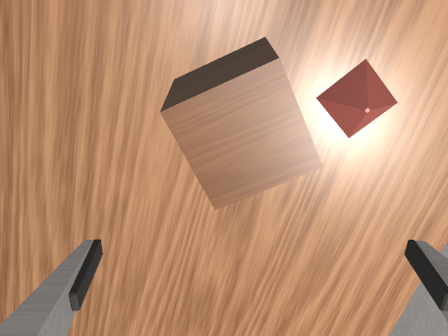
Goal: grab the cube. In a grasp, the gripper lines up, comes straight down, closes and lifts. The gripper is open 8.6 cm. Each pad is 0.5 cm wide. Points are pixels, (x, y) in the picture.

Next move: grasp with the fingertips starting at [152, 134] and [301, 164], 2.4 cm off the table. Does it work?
No
